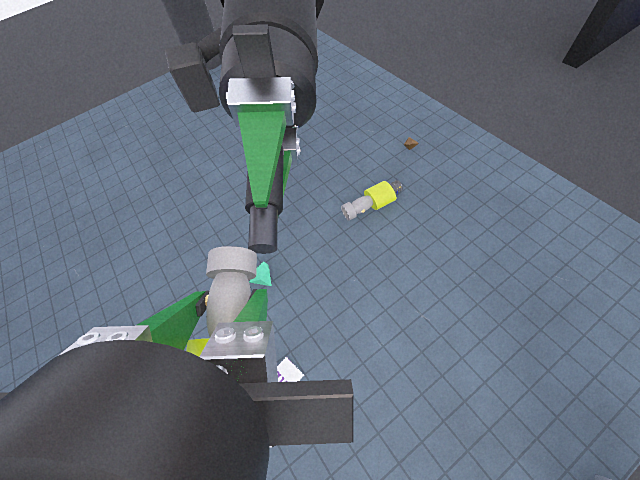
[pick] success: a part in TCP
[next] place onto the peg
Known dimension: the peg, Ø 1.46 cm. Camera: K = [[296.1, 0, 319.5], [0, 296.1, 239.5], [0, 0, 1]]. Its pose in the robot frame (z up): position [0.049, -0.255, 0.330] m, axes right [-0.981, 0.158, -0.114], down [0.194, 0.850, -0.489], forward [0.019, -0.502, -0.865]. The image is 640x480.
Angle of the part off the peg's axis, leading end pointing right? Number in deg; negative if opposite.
0
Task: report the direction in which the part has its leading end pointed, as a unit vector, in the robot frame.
[-0.13, -0.98, 0.14]
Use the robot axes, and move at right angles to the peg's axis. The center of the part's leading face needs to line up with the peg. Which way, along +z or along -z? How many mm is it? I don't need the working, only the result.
-z, 2.5 mm
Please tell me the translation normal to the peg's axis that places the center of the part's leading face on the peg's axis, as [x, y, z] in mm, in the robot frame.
[-14.1, 1.6, -2.5]
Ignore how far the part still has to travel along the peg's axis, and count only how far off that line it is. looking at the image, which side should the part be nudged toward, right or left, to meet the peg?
right
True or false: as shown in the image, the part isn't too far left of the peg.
False
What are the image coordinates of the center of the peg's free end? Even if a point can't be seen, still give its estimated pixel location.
(262, 249)
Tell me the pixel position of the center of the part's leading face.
(233, 254)
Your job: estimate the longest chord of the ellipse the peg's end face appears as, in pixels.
29 px
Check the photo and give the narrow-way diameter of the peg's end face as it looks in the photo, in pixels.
10 px
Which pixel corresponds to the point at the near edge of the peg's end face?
(263, 244)
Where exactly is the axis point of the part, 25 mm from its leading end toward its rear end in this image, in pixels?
(229, 305)
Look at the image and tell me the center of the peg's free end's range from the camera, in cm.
15.2 cm
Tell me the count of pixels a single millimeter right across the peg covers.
2.0
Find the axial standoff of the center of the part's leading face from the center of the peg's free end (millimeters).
2.6 mm
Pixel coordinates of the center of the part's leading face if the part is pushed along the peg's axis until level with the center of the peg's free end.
(233, 249)
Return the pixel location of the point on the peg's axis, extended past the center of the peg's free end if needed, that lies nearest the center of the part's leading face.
(262, 253)
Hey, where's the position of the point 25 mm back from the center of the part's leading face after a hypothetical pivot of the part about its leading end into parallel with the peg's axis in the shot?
(229, 305)
